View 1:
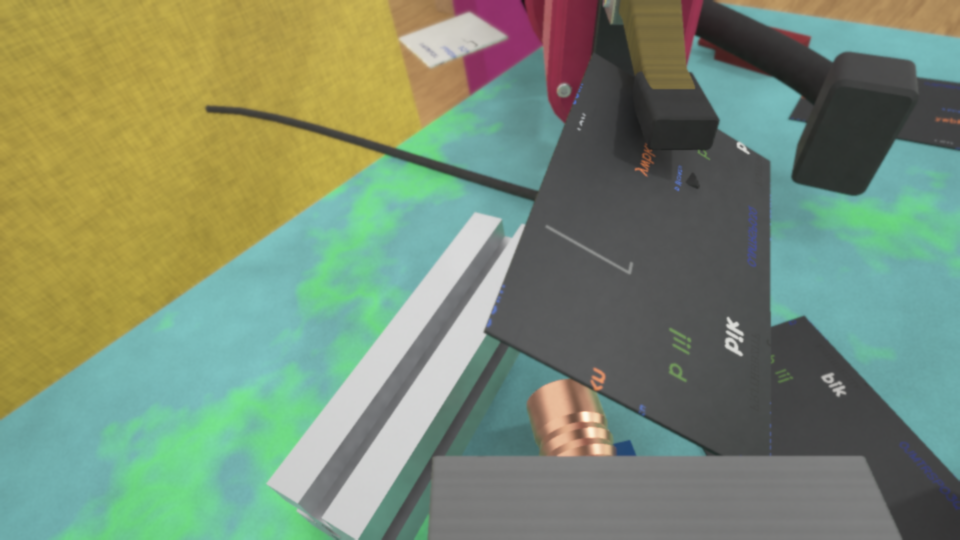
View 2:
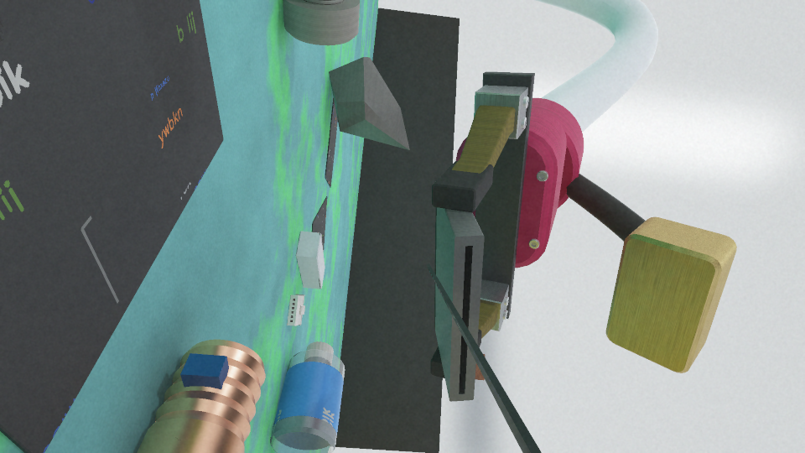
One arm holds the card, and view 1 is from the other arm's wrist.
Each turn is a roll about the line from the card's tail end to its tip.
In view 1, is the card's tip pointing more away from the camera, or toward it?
Toward
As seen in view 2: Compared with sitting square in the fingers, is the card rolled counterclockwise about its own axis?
Yes
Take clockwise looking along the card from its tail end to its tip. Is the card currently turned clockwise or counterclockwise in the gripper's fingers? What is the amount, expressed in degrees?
Counterclockwise, 27°
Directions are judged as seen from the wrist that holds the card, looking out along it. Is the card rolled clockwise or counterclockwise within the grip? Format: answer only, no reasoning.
Counterclockwise
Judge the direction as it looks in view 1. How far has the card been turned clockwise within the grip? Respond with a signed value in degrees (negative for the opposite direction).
27
